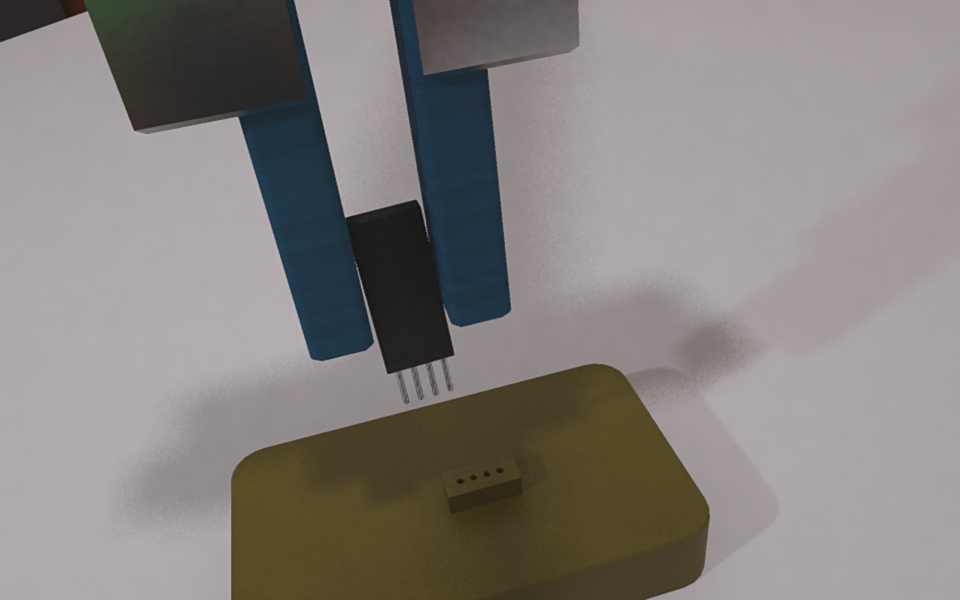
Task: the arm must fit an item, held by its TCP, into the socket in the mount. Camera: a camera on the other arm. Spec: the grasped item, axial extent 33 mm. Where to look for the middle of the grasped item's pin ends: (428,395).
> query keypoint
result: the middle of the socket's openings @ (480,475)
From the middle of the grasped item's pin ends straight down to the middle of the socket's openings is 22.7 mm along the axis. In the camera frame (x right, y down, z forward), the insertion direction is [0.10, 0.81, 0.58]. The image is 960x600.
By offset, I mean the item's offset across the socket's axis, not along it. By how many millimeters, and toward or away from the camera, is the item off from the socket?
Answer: 1.3 mm toward the camera.
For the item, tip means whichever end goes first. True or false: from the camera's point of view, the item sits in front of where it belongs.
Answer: True
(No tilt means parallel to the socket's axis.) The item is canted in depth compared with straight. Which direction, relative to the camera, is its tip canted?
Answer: Toward the camera
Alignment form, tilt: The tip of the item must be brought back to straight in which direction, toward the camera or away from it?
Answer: The tip must be brought back 8° away from the camera.
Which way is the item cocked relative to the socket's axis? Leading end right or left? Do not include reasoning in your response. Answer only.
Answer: Right
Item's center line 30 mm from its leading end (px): (387,232)
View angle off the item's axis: 56°
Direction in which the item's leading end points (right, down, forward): [0.17, 0.86, 0.47]
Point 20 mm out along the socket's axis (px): (468,395)
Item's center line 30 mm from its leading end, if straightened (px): (399,242)
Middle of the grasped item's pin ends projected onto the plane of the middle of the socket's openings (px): (446,487)
